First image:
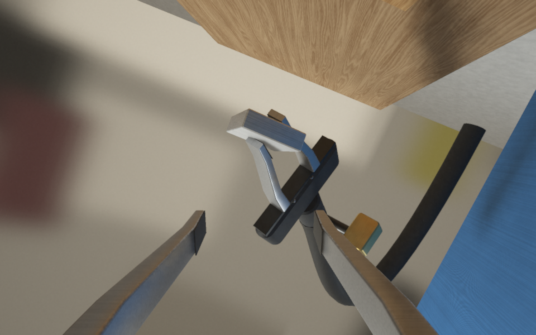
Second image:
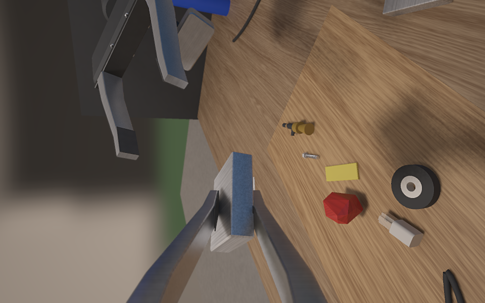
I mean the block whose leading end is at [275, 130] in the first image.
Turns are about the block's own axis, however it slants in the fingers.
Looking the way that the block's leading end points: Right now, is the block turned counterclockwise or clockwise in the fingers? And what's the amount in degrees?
19° clockwise
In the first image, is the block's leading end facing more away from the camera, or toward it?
toward
